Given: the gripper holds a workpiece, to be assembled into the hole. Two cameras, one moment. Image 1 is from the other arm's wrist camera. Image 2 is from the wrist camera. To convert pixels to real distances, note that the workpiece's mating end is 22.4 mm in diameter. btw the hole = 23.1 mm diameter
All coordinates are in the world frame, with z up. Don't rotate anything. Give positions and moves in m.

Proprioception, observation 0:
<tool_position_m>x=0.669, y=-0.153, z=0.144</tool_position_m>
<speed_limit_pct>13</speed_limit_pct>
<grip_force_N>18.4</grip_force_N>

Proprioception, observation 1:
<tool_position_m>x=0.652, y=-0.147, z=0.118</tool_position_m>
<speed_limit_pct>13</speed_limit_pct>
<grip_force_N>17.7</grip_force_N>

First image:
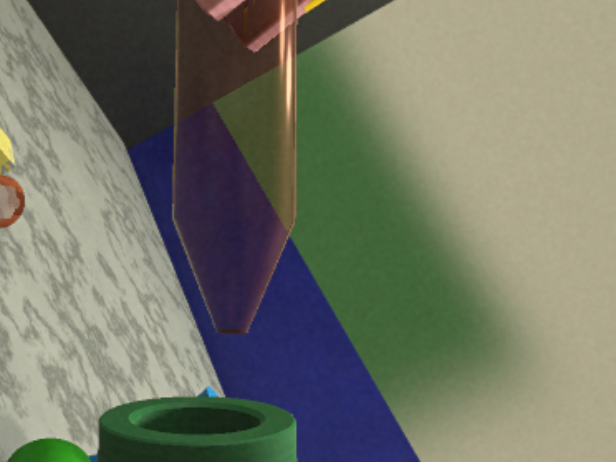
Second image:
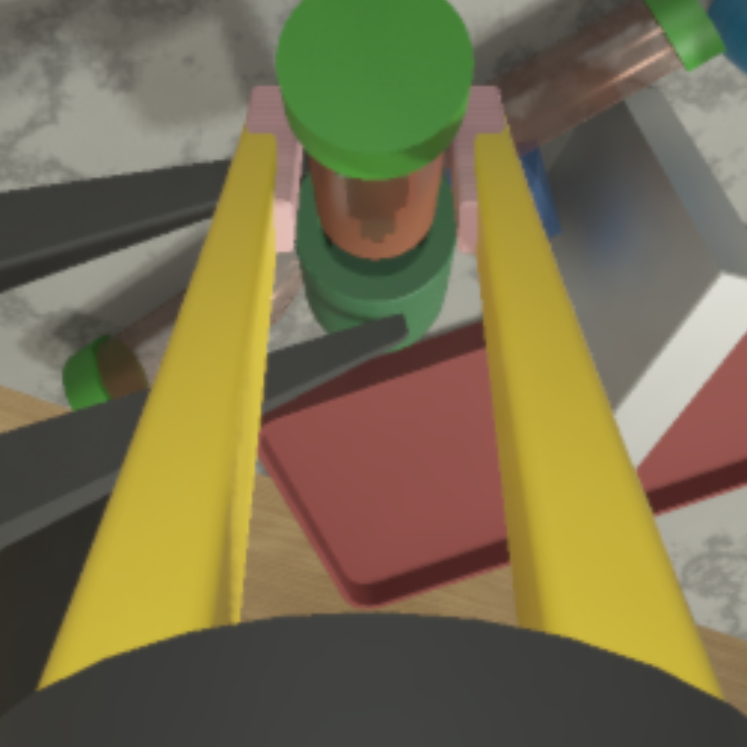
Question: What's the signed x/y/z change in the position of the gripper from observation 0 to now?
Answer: x=-0.017, y=0.006, z=-0.026
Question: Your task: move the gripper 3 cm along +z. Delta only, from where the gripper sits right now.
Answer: x=0.000, y=0.000, z=0.030
